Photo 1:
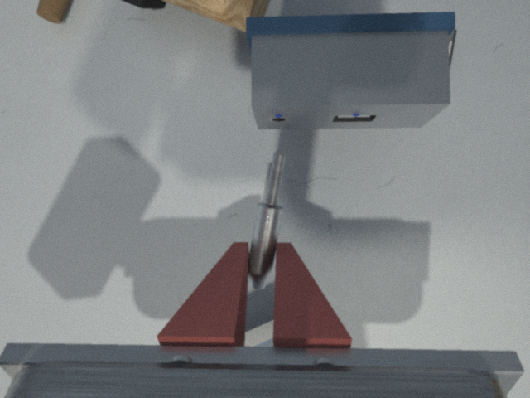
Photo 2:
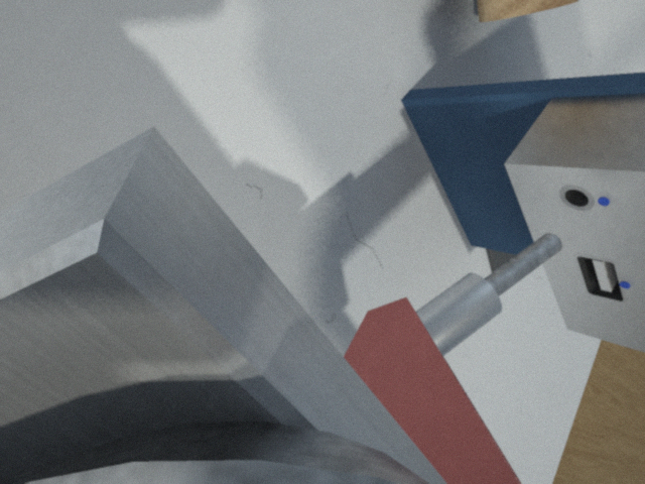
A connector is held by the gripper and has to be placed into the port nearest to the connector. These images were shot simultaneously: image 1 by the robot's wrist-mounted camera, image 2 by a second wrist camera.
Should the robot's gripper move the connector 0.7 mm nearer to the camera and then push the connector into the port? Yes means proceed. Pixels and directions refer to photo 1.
No. That move goes the wrong way. Swing the connector's back end 10 degrees to the right and 14 degrees nearer to the camera, pivoting on its tip. Move the connector 0.7 mm further from the camera. Then push it straight in.
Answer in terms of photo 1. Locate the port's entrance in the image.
(278, 119)
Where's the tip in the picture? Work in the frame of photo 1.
(280, 152)
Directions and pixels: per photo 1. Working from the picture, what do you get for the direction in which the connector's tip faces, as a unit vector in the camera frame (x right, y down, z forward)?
[0.17, -0.97, -0.17]
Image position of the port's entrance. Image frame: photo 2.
(576, 197)
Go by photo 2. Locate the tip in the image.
(555, 240)
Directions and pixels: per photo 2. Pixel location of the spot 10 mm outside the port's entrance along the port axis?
(553, 234)
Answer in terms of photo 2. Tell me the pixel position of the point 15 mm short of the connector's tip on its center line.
(495, 284)
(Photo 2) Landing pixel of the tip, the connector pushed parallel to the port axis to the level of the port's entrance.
(580, 200)
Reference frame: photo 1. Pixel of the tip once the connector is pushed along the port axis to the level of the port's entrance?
(280, 119)
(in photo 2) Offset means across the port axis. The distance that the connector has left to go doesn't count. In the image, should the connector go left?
Yes
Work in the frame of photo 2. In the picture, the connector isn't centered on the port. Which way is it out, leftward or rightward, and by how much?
Rightward, 0.8 mm
